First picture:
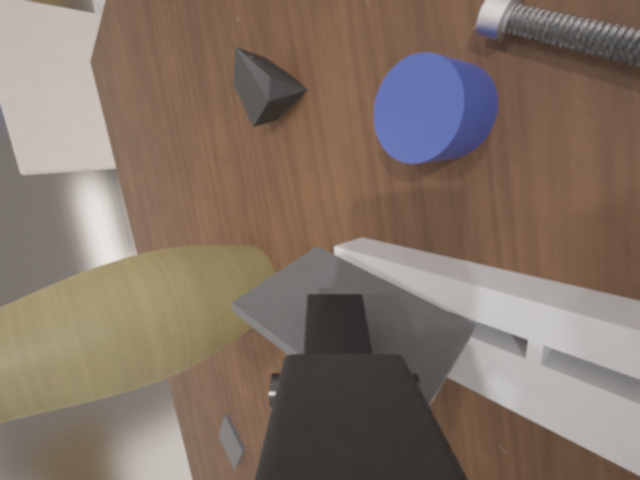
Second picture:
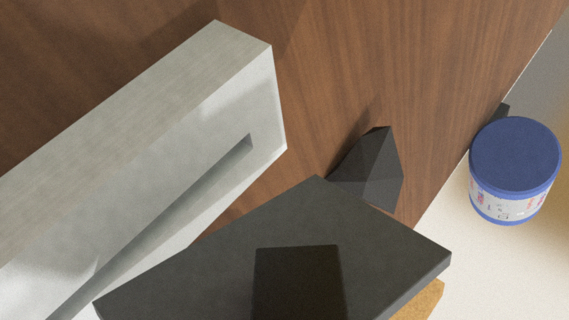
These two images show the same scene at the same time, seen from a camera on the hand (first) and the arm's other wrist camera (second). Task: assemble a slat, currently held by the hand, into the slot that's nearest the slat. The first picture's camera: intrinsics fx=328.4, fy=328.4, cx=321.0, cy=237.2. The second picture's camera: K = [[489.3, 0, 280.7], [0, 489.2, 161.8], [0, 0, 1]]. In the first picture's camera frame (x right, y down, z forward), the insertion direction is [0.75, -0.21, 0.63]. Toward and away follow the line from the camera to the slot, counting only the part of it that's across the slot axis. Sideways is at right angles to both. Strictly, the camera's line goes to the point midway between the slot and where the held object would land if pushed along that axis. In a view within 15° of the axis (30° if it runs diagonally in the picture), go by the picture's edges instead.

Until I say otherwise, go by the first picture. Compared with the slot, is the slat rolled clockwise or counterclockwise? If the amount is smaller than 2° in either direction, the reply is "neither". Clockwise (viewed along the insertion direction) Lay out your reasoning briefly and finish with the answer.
Across its leading end, its midline runs from (317, 249) to (474, 329)
Matched to the slot, that would run from (319, 266) to (478, 309)
So it's rolled about 14° clockwise
Answer: Clockwise

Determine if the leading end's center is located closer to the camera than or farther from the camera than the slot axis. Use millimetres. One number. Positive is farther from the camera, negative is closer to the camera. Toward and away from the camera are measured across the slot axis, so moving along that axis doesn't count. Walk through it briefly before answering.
The first picture: leading end at (384, 283), slot at (423, 310)
The second picture: leading end at (219, 234), slot at (153, 231)
Let g be the gap along the axis, d the offset away from the first picture's camera, and s the offset downward in the first picture
s ≈ -12.0 mm
In the first picture it looks 4.9 mm out along the axis: 0.65 g + 0.76 d + 0.07 s = 4.9
In the second picture it looks 10.5 mm out along the axis: 0.82 g - 0.28 d - 0.5 s = 10.5
Solving: g = 6.2 mm, d = 2.2 mm
Answer: 2.2

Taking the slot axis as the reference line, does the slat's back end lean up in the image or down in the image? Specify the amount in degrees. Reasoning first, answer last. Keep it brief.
Leading end at (384, 283)
10 mm back along its center line: (365, 301)
If it were straight, that would be at (362, 294)
The difference has a component of 8.1 px down in the image
At about 3.65 px/mm, that's 8.1 / 3.65 = 2.2 mm
Its back end leans asin(2.2 / 10) = 13° that way, so its leading end points up in the image
Answer: Down, 13°
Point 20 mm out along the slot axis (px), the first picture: (380, 337)
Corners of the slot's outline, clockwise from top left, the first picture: (354, 277), (528, 339), (525, 358), (354, 291)
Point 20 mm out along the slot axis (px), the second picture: (228, 293)
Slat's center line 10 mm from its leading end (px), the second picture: (249, 260)
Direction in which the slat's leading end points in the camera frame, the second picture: [-0.65, -0.38, 0.66]
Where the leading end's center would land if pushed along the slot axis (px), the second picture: (198, 219)
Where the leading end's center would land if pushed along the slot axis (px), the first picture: (397, 277)
